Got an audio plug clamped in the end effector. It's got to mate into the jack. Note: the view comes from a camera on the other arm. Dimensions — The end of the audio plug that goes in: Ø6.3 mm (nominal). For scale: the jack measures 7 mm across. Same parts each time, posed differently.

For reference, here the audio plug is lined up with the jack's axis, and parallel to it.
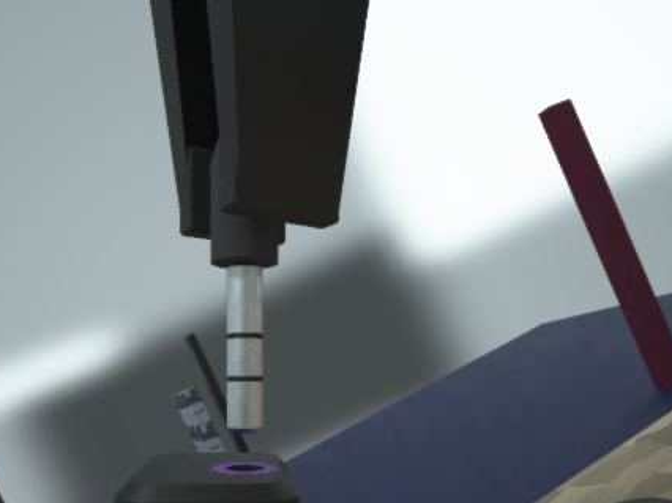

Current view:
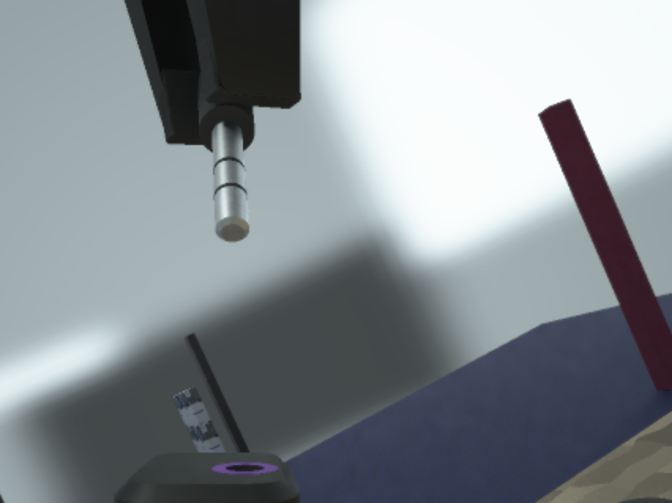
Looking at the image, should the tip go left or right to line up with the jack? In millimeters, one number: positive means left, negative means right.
-2.1
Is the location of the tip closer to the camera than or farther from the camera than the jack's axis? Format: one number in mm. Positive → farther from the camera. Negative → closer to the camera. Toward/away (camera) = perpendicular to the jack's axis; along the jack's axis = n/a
3.5

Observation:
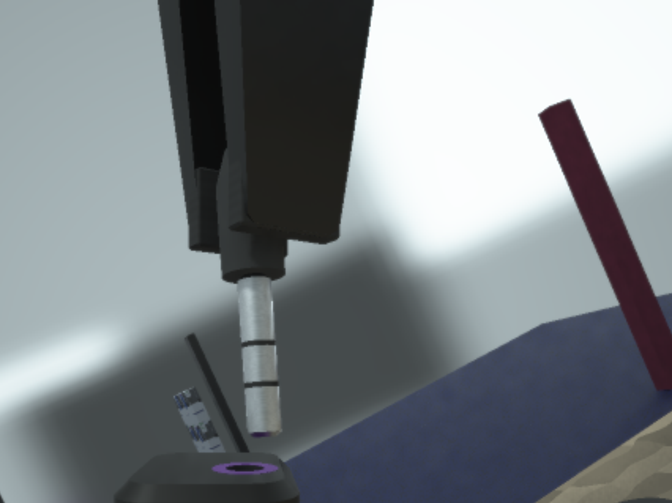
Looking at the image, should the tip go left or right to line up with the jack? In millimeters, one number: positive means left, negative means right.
3.7
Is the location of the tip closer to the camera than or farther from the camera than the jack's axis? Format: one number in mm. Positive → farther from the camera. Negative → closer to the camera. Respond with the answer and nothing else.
2.9

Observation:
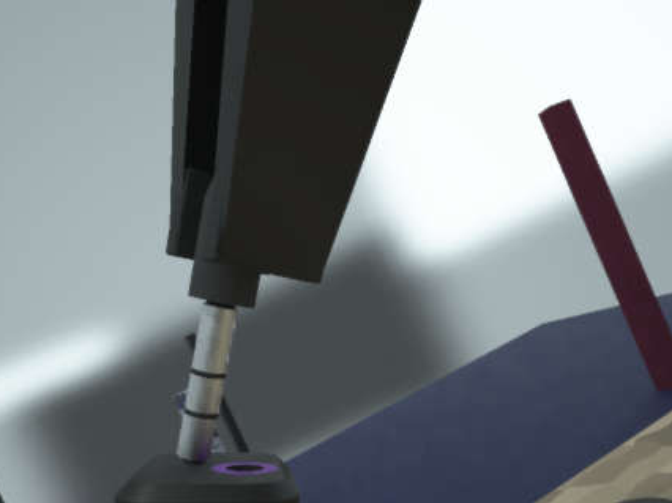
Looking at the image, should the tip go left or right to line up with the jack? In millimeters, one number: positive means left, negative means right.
-9.5
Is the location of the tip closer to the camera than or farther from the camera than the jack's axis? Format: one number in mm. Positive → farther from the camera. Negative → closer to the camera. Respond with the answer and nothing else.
5.6

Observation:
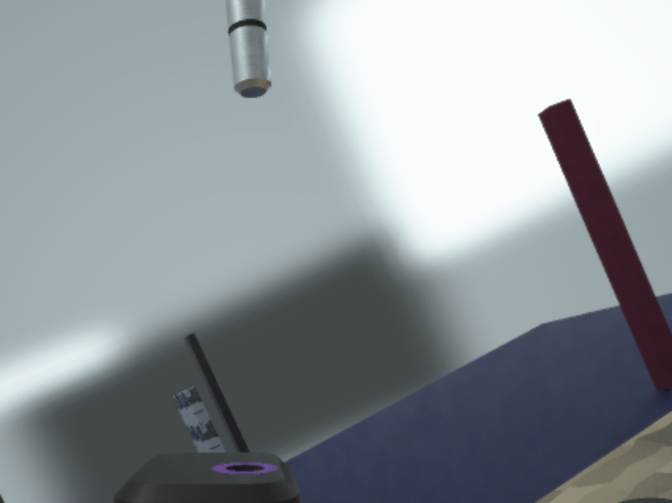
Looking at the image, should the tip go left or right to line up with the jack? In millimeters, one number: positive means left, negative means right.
1.6
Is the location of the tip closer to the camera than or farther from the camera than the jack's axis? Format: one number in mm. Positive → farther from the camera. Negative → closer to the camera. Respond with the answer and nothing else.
-5.0

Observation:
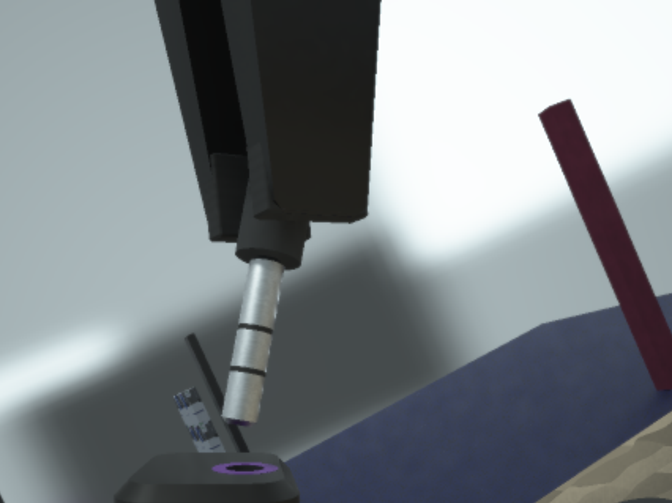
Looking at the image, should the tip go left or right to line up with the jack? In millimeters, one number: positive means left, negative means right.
-1.1
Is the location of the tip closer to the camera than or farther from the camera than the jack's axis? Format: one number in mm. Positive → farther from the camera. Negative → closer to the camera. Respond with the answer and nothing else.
-1.5

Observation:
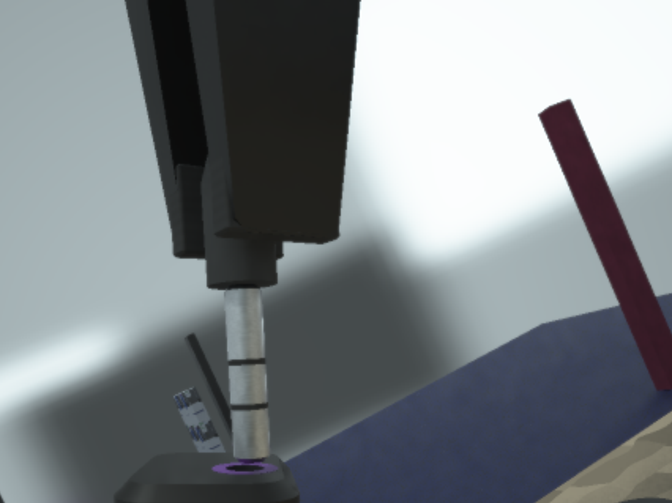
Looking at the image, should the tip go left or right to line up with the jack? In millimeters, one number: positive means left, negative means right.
1.3
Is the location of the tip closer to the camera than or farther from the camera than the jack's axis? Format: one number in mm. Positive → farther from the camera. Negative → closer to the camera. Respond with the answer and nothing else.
-3.7

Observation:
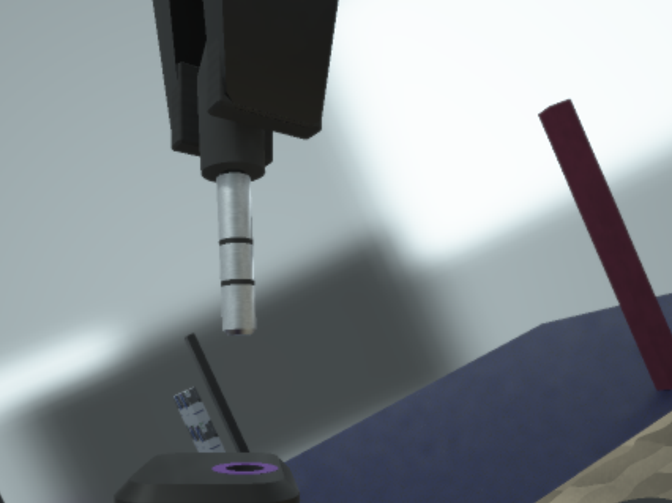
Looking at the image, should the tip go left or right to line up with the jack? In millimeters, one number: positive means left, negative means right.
-0.9
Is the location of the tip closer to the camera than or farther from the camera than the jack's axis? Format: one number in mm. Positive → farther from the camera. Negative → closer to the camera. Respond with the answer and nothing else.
5.3
